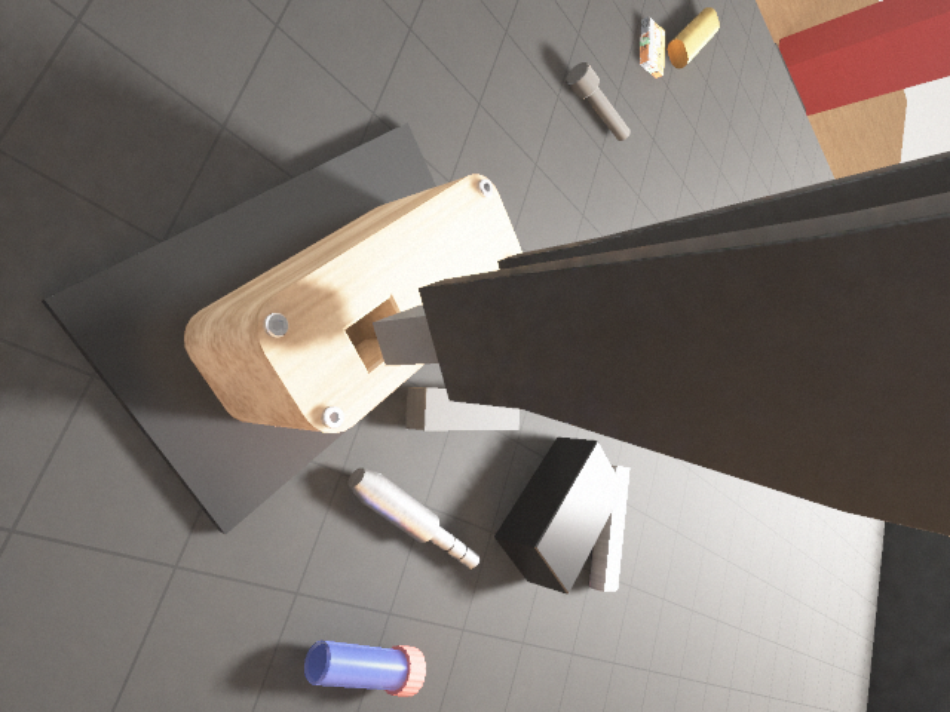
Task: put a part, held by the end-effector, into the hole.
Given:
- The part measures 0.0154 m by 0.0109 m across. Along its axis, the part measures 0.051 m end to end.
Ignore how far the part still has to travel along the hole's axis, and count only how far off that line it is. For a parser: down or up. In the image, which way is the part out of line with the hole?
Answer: down
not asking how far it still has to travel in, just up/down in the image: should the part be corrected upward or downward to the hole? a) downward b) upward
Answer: b
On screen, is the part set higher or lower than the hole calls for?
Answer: lower
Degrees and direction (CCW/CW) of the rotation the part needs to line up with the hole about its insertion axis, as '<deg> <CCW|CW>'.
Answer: 14 CCW
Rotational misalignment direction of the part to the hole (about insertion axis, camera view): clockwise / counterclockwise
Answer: clockwise
